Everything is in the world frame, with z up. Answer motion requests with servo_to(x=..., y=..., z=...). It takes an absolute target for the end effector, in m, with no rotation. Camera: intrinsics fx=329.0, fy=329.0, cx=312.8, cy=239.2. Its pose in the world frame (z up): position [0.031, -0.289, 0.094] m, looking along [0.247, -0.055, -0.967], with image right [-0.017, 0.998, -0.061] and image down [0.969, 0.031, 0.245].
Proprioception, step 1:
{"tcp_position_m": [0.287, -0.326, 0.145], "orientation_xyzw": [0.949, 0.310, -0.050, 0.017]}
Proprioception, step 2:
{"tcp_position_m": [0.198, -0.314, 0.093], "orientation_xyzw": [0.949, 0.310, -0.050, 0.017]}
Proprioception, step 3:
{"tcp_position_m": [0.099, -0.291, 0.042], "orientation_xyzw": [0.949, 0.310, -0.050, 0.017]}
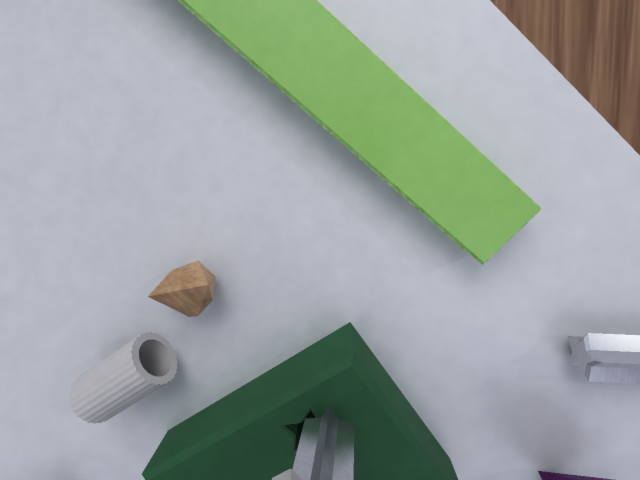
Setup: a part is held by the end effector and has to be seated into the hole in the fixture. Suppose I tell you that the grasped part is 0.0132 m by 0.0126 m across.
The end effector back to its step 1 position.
servo_to(x=0.287, y=-0.326, z=0.145)
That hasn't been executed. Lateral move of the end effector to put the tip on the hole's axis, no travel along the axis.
servo_to(x=0.104, y=-0.296, z=0.042)
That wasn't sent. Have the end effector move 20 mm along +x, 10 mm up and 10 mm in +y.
servo_to(x=0.119, y=-0.281, z=0.052)
